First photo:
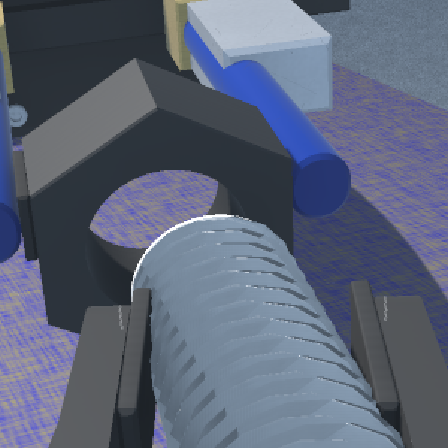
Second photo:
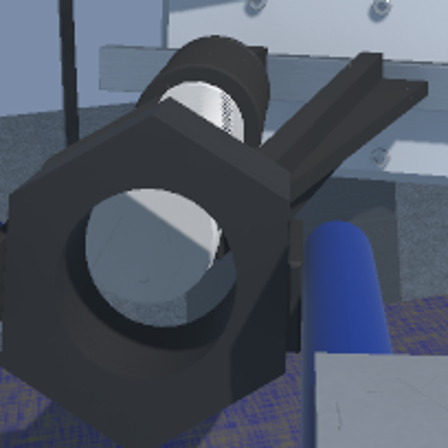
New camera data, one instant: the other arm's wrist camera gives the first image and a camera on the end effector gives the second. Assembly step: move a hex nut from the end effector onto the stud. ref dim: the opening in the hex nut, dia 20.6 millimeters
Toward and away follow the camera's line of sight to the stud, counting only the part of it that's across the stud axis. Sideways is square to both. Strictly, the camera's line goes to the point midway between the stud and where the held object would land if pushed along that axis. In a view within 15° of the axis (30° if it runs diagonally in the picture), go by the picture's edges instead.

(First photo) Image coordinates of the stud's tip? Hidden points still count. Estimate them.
[211, 286]
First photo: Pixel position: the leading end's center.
[167, 244]
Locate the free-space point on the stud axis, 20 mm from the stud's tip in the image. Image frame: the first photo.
[180, 213]
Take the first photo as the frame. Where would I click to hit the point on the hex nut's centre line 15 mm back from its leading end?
[148, 190]
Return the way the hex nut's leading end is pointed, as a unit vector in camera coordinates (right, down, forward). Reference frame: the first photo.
[0.14, 0.44, -0.89]
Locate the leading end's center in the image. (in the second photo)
[164, 242]
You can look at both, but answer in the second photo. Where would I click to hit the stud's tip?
[146, 234]
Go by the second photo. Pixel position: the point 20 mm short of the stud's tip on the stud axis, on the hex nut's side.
[121, 286]
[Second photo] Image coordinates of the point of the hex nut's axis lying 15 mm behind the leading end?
[148, 277]
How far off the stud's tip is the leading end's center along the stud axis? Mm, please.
8.7 mm
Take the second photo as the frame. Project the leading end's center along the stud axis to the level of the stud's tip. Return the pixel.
[173, 222]
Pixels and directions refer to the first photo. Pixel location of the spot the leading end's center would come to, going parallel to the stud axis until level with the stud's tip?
[180, 278]
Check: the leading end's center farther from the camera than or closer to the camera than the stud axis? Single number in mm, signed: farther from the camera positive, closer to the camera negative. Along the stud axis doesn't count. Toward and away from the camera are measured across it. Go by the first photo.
-2.5
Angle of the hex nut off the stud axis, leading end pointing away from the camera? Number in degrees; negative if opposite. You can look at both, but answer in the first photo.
3
